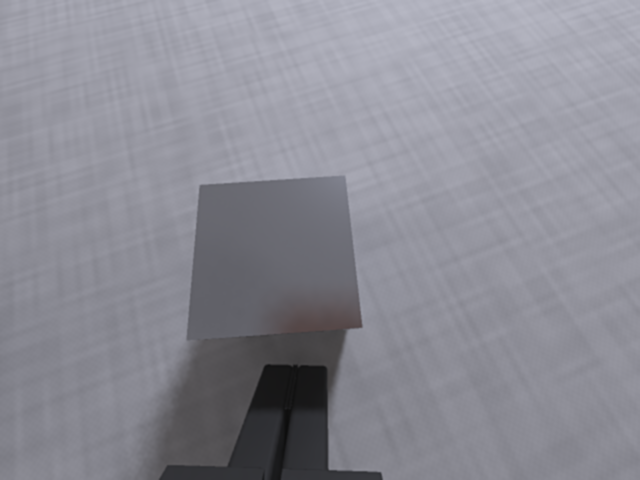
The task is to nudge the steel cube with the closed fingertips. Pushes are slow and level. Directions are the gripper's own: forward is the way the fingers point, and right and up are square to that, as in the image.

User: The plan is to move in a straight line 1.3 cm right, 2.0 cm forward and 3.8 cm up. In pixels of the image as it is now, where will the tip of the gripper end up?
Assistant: [330, 278]

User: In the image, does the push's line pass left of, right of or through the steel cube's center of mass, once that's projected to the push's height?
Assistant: Right of it

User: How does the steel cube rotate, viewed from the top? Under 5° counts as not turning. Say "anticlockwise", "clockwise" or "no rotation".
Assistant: anticlockwise
